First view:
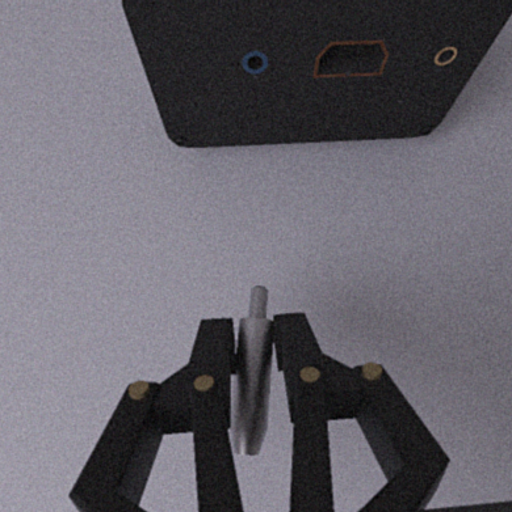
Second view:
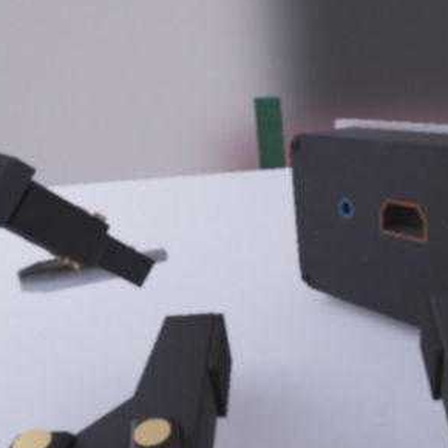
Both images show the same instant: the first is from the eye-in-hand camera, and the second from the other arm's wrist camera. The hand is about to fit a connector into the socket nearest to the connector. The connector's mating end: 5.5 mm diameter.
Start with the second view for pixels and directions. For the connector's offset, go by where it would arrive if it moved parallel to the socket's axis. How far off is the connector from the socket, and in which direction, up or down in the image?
2 mm down
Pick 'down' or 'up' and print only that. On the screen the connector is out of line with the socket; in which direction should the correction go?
up
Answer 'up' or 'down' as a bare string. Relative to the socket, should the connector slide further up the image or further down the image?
up
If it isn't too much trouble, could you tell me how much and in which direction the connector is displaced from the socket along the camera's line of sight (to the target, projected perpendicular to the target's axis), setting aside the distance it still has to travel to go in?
5 mm away from the camera
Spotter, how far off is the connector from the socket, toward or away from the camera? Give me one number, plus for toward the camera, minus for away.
-5 mm
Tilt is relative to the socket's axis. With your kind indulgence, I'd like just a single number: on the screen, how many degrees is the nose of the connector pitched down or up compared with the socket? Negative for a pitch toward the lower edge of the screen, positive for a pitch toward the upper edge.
-3°
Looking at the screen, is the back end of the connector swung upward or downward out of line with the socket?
upward
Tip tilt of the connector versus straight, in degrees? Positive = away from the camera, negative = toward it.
-8°
